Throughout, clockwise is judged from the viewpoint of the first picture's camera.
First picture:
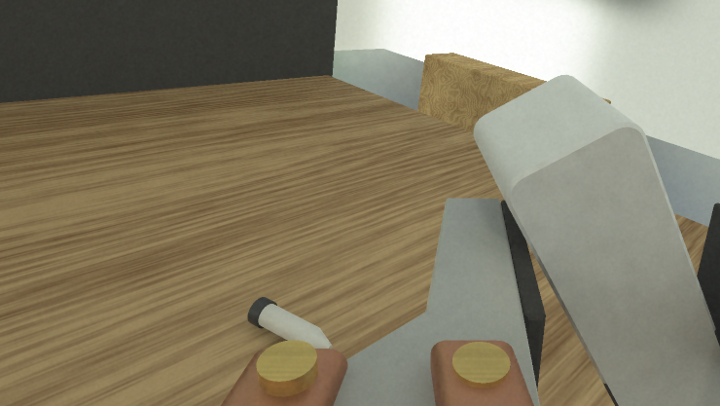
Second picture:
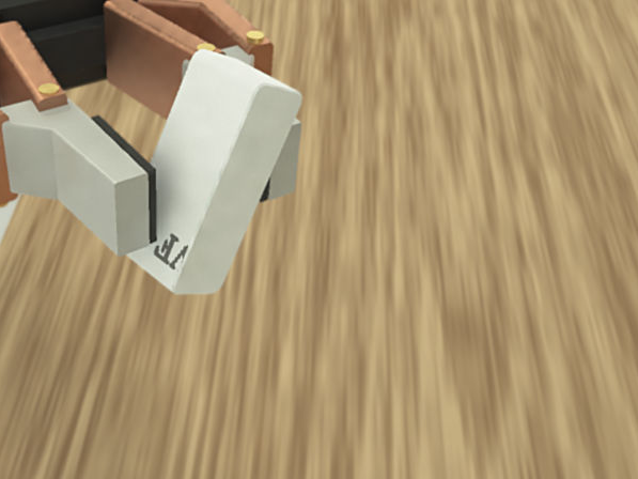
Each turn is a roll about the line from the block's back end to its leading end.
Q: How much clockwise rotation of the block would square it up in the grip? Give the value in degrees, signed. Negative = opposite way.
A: 28
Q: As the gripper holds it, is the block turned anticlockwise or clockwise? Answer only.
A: Anticlockwise
